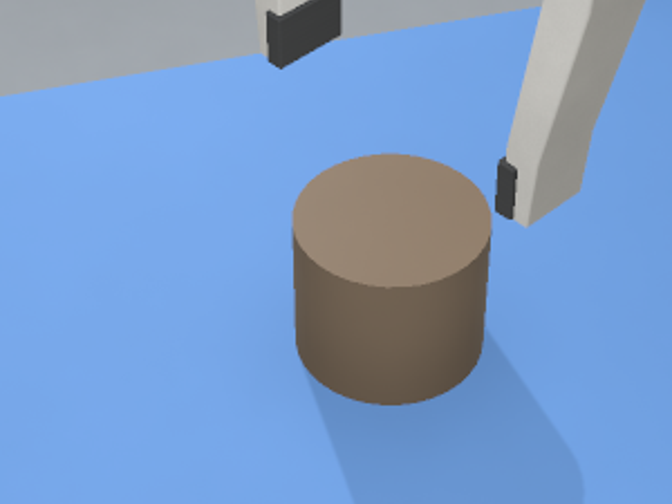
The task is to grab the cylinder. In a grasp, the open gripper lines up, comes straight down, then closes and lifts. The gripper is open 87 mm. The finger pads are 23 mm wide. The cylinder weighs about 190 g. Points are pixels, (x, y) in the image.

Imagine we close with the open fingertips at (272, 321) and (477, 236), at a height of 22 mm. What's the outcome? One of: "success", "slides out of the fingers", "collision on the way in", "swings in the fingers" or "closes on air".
success
